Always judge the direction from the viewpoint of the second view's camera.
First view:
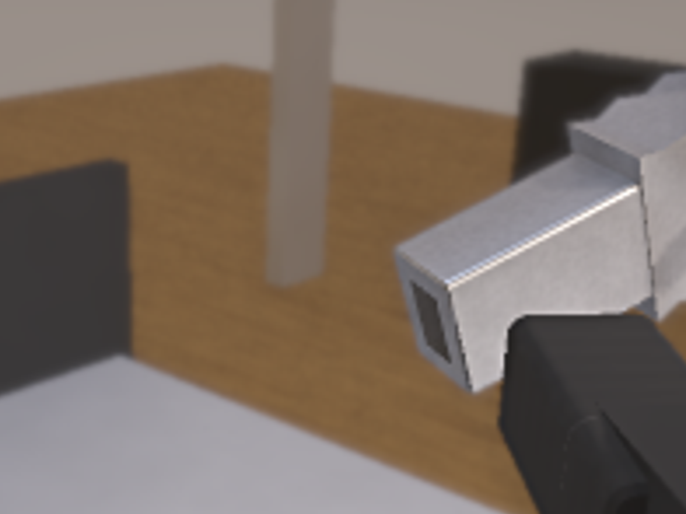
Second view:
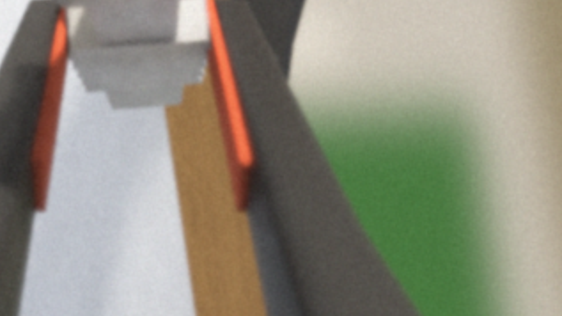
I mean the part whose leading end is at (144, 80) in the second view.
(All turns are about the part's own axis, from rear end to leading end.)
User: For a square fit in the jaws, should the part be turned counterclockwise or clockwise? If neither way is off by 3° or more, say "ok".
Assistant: Clockwise
